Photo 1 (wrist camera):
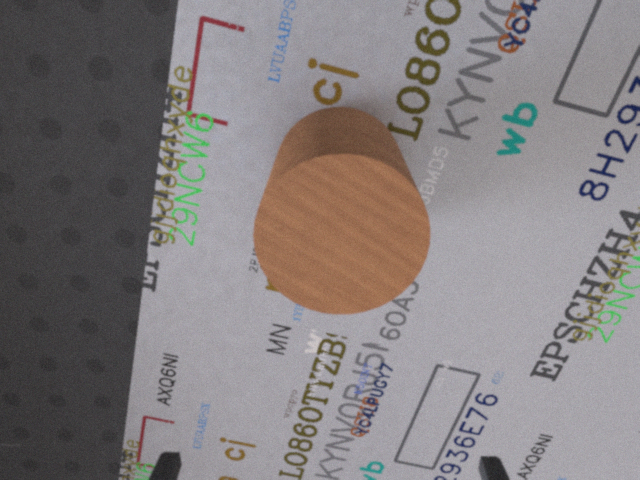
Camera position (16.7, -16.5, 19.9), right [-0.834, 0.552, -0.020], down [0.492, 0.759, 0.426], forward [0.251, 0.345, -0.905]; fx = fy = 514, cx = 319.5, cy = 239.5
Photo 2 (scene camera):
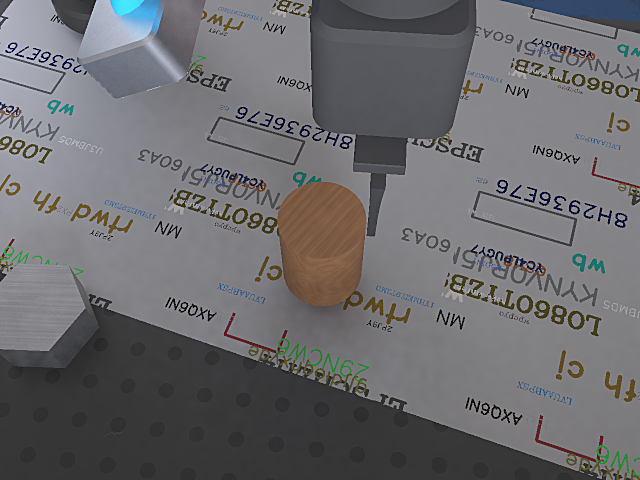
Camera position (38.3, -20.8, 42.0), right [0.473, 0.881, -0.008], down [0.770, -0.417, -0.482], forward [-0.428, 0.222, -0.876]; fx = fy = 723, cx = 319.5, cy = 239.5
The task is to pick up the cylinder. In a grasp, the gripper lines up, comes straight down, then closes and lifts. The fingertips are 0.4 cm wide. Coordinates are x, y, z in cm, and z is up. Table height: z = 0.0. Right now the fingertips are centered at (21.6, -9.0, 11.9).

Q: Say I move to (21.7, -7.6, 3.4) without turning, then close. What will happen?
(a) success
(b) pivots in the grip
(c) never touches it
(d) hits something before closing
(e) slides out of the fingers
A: c

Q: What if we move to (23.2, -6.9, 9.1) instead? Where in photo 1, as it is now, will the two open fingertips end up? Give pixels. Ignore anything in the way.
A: (210, 443) and (434, 446)
